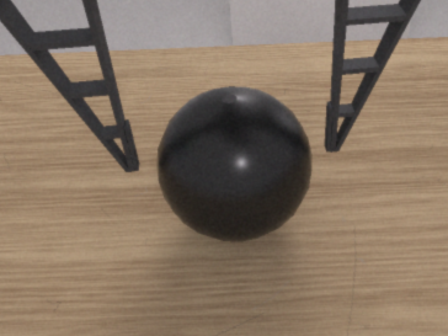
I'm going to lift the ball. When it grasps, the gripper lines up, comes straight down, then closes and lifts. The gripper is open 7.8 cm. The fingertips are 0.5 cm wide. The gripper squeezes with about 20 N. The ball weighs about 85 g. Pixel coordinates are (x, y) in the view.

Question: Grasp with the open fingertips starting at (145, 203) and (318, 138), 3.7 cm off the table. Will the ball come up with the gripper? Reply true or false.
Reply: true
